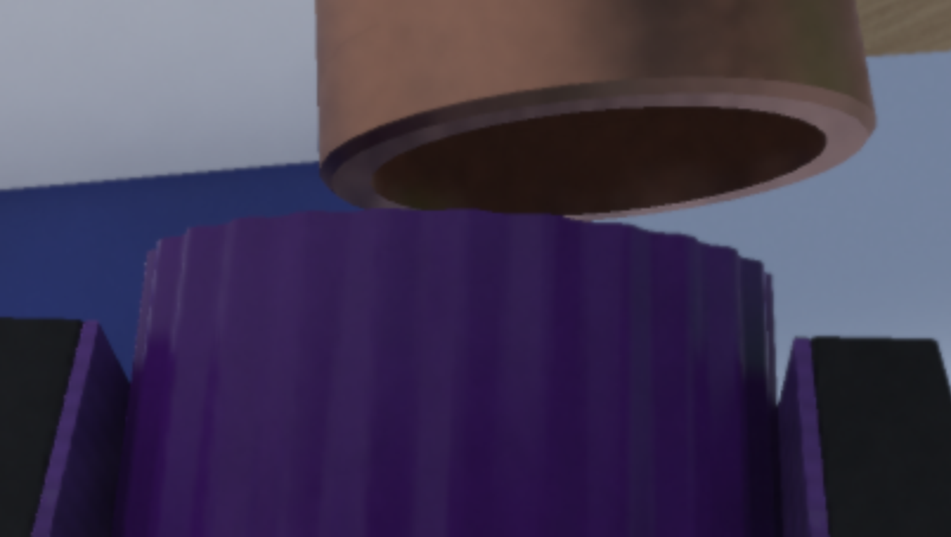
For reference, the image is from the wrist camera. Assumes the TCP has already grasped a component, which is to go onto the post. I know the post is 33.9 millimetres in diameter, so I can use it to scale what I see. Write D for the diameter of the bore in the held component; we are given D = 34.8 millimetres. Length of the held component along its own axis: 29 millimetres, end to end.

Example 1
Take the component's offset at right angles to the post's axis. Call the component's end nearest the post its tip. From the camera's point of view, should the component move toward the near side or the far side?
Toward the near side.
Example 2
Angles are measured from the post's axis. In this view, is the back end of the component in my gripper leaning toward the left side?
Yes
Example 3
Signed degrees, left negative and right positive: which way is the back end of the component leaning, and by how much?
-6°
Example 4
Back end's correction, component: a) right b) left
a
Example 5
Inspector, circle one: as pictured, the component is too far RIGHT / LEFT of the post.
Left
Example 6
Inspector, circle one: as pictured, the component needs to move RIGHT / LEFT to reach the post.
Right
